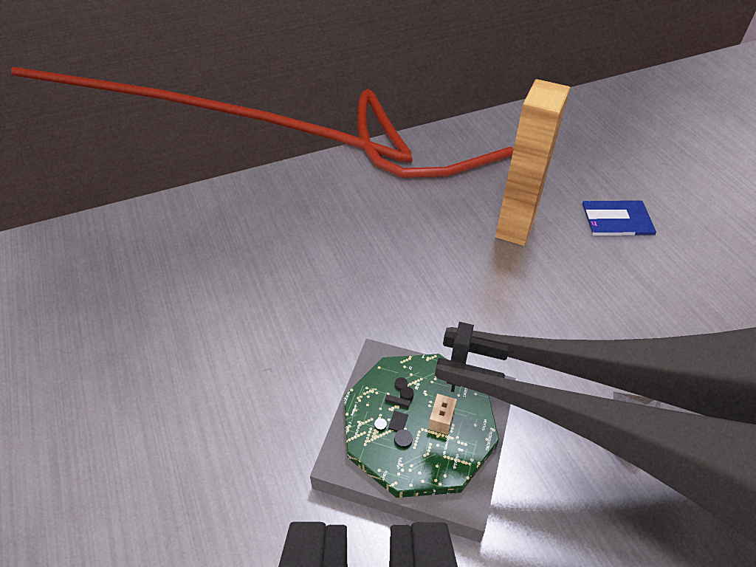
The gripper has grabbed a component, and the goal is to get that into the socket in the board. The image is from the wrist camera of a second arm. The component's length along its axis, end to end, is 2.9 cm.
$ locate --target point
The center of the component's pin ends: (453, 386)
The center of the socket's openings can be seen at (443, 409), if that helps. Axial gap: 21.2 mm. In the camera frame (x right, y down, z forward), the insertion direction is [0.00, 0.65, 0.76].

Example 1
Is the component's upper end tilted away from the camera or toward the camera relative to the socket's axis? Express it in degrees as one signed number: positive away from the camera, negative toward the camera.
0.0

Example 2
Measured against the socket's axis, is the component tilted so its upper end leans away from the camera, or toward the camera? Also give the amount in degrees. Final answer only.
0.0 degrees

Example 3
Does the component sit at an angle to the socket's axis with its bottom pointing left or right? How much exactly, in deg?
left, 0.4 degrees

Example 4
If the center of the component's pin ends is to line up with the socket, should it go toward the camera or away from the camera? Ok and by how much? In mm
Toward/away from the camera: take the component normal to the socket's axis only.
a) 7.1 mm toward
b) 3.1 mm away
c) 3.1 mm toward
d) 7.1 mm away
b

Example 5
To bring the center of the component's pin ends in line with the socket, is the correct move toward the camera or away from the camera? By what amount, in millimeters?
away, 3.1 mm

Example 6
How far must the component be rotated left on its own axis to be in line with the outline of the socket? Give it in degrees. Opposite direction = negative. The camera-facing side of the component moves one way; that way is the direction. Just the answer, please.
1.8
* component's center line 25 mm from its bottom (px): (462, 341)
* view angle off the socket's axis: 29.8 degrees
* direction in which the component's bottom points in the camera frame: [-0.01, 0.65, 0.76]
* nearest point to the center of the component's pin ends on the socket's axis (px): (448, 377)
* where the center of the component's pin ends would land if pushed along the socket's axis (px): (447, 417)
